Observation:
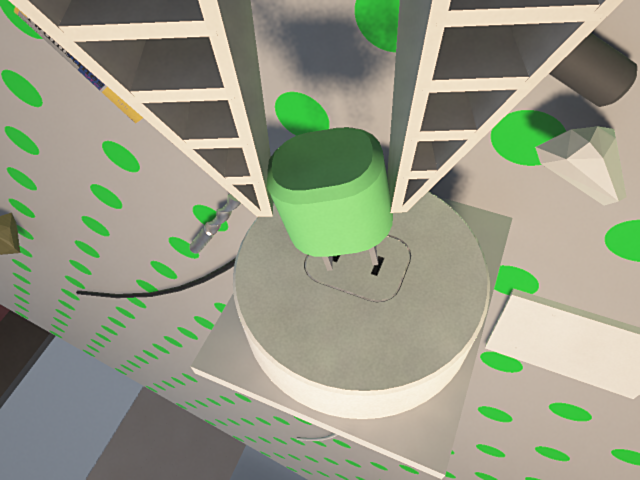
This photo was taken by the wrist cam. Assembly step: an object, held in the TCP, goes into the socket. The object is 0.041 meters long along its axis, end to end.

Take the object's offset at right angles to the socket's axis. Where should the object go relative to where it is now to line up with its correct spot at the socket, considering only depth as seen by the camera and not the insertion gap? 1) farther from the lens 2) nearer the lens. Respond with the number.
1
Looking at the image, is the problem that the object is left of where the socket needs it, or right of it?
It's left of it.
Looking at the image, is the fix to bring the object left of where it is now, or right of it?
The fix is to bring it right.
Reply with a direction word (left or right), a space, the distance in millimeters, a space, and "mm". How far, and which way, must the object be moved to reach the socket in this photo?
right 2 mm
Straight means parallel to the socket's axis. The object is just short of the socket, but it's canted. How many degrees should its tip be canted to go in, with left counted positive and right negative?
+10°
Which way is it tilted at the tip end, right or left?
right
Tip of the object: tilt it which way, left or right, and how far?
10° to the left
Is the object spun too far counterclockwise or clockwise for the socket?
Counterclockwise
